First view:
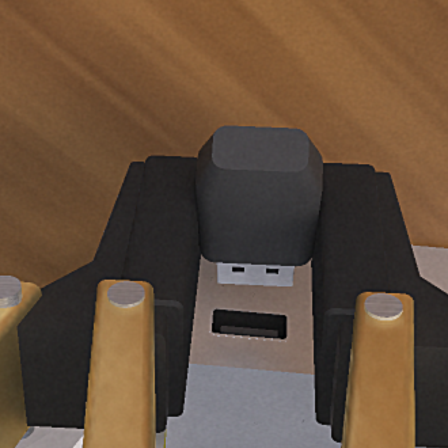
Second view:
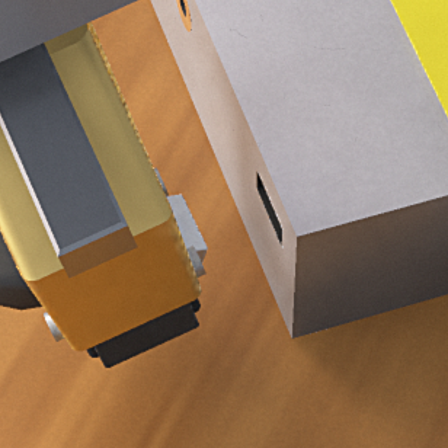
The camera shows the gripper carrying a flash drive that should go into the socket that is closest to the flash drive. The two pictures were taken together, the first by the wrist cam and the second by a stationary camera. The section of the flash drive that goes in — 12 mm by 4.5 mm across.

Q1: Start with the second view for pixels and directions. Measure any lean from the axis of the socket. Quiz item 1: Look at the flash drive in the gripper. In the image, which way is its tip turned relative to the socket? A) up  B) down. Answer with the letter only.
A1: B
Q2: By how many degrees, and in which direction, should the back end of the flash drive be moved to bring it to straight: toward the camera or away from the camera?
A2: 14°, away from the camera
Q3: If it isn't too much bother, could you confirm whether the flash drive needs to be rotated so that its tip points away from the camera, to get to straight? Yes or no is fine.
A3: No
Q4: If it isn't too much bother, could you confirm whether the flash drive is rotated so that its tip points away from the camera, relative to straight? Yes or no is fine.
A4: Yes
